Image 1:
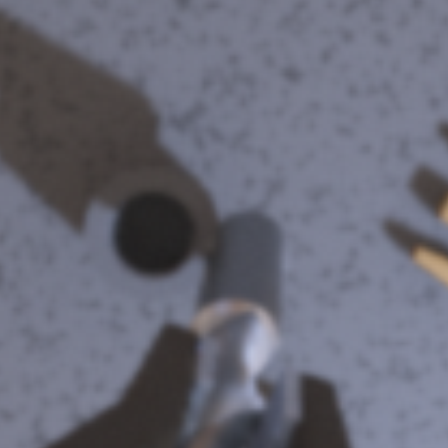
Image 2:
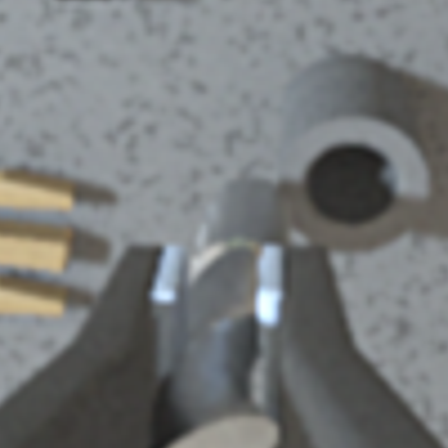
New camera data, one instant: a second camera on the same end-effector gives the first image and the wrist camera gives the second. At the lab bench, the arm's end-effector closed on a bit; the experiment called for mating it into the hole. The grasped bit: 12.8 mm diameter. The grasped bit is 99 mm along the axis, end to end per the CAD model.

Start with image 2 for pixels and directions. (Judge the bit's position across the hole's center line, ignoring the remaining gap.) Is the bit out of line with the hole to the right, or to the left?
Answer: left
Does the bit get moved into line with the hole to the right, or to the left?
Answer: right
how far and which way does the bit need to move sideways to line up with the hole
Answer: 15.8 mm right
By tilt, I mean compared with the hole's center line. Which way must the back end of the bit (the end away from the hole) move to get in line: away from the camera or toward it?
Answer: Away from the camera
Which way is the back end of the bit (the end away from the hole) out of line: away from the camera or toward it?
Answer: Toward it
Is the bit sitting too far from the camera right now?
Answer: Yes
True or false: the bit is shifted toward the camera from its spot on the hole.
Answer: False
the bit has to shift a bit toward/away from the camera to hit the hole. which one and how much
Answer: toward, 4.2 mm
